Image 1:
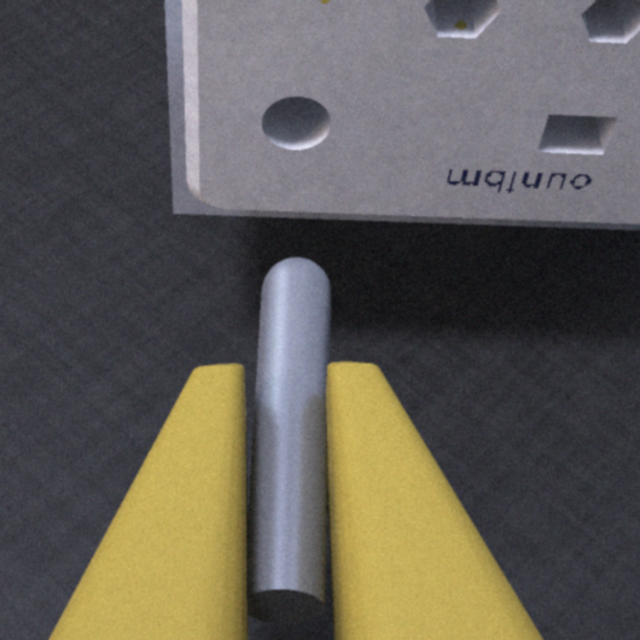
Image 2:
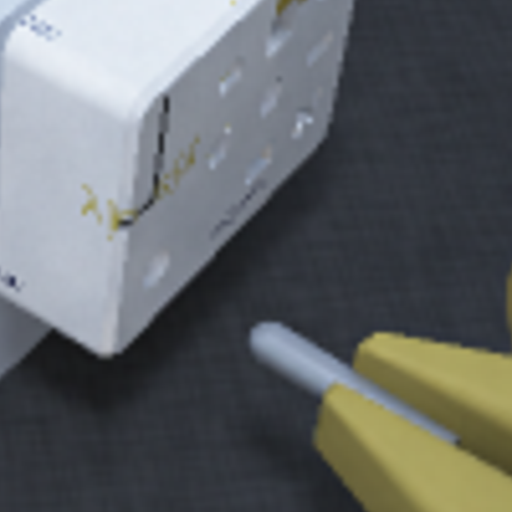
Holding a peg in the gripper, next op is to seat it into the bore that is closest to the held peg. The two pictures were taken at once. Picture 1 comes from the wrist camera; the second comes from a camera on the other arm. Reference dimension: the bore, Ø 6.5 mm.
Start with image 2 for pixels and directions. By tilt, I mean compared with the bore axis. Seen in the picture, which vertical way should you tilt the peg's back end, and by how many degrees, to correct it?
Up, 2°
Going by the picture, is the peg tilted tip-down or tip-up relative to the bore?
tip-up
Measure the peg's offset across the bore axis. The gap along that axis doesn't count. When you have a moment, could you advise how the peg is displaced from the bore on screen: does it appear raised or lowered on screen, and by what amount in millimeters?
Lowered, 1 mm
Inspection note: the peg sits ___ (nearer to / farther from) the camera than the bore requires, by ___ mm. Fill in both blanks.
Farther from, 1 mm
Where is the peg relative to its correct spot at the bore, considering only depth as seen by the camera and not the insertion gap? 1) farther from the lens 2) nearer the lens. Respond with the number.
1
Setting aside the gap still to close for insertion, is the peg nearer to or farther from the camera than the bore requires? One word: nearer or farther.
farther
